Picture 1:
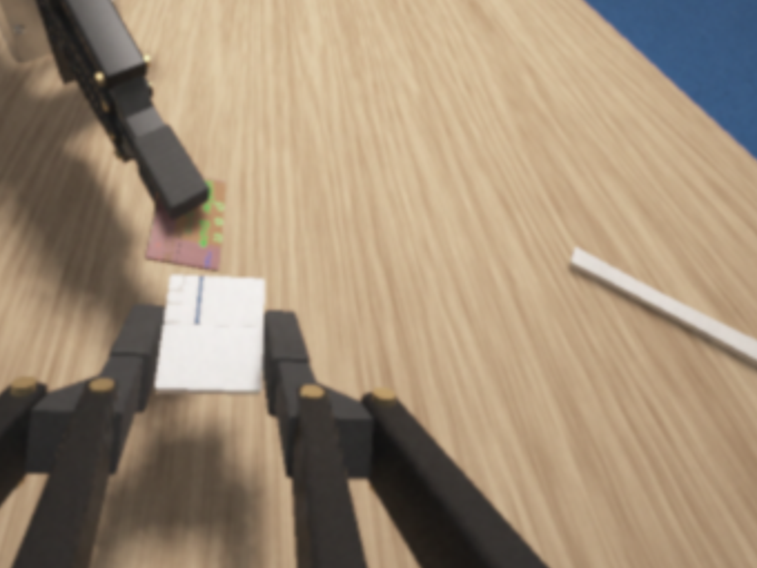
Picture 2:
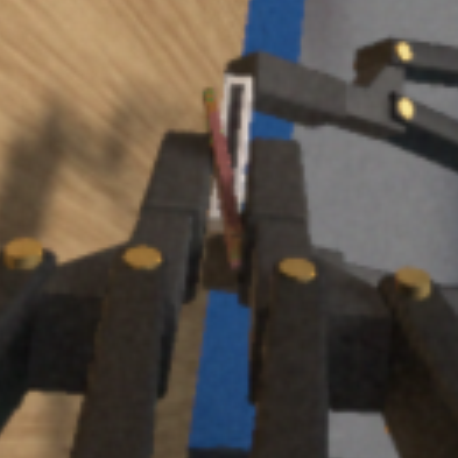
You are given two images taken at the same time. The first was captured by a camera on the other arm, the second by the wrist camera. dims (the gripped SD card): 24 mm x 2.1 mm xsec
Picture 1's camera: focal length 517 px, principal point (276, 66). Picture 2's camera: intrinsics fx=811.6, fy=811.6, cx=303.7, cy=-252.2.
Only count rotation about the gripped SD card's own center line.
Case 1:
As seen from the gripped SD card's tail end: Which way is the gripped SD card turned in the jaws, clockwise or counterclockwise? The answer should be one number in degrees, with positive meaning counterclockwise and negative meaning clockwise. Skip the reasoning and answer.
19
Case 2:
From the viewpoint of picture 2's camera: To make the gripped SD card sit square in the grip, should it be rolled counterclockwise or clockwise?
Clockwise
